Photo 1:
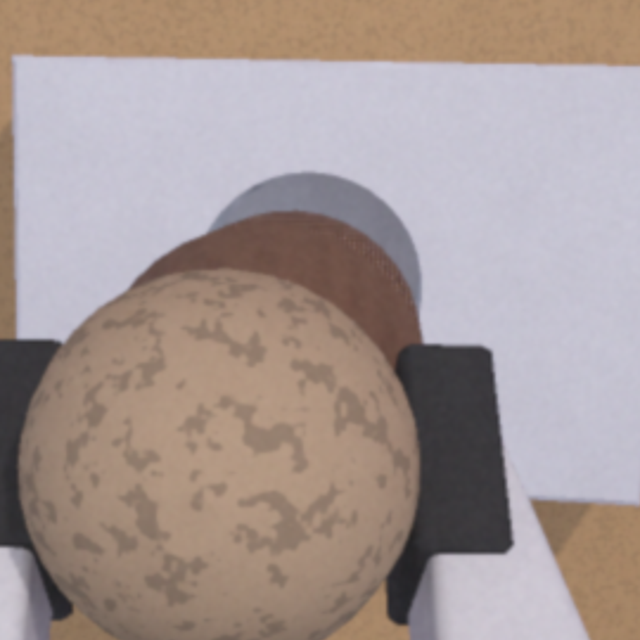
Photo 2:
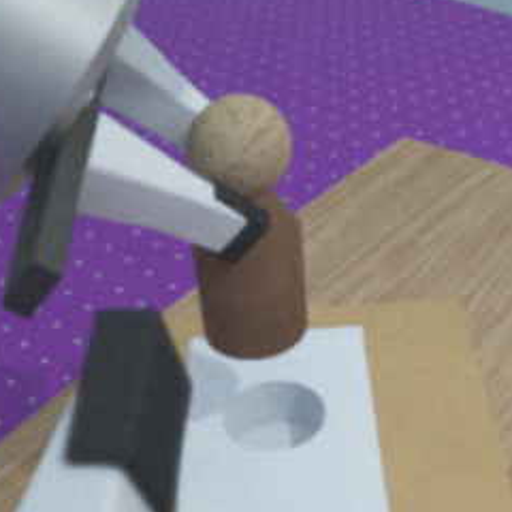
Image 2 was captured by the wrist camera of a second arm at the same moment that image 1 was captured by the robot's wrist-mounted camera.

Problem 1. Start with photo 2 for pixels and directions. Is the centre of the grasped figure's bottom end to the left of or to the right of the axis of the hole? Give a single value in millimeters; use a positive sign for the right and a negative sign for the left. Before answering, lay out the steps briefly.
Leading end at (256, 328), hole at (274, 414)
Gap along the axis ≈ 29.5 mm
Pushed straight in, it lands at (265, 416)
Its miss has a component of 8.3 px to the left
Scale that way ≈ 3.7 px/mm
Offset = 8.3 / 3.7 = 2.2 mm
So: -2.2
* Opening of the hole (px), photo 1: (306, 290)
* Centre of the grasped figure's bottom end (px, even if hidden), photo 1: (288, 343)
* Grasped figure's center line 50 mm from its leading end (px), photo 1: (220, 466)
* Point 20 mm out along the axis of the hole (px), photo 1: (293, 309)
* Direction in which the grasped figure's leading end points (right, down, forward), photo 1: [0.14, -0.24, 0.96]
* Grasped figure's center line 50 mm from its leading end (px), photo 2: (238, 148)
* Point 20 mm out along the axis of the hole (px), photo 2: (267, 357)
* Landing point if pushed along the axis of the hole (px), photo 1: (308, 308)
